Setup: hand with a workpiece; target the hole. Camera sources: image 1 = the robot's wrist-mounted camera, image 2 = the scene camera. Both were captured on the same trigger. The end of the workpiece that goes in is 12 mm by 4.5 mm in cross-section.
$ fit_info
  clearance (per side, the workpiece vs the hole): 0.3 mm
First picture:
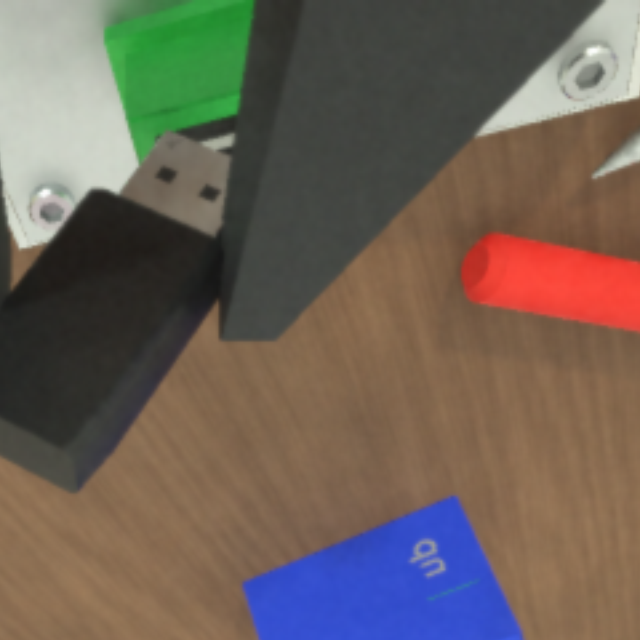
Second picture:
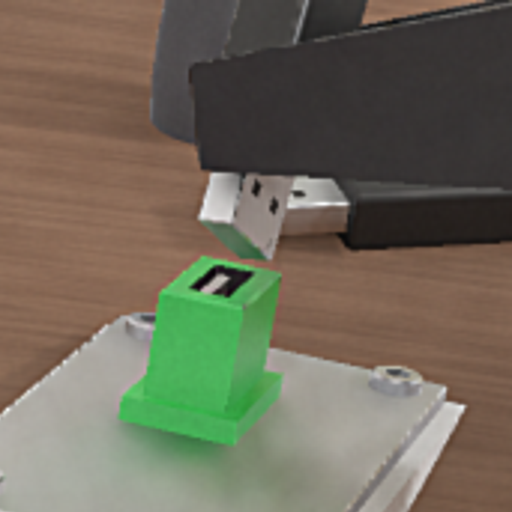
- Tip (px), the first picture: [213, 164]
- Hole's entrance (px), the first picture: [213, 141]
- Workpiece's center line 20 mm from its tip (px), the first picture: [118, 294]
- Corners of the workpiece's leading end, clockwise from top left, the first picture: [166, 127], [264, 168], [260, 200], [166, 160]
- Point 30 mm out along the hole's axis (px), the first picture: [228, 331]
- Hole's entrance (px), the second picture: [222, 280]
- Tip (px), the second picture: [234, 241]
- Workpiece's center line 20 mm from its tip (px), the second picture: [280, 82]
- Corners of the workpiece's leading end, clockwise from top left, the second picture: [197, 220], [231, 223], [272, 262], [238, 258]
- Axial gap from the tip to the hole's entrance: 4.9 mm
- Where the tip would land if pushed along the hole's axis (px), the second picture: [227, 281]
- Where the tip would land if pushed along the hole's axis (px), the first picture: [211, 136]
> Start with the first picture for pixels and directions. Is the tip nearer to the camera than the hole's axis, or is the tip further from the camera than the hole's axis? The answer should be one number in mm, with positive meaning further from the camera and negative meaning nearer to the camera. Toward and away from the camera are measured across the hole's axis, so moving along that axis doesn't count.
-0.7
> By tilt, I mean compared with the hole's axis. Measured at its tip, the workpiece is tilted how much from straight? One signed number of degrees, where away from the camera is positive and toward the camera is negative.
-5.7°
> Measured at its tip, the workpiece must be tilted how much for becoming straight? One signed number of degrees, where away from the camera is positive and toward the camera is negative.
+5.7°
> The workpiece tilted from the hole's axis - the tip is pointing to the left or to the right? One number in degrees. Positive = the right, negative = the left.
+32.7
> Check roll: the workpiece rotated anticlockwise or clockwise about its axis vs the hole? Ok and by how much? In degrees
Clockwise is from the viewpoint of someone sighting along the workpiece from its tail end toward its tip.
16.0° clockwise
